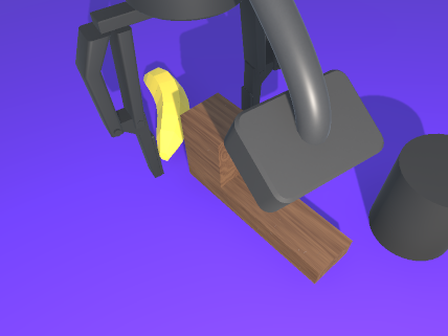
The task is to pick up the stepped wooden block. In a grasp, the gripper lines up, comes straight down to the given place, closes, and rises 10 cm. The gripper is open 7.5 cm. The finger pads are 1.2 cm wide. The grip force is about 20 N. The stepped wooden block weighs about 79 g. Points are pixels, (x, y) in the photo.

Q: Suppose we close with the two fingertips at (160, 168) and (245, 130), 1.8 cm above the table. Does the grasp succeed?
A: Yes
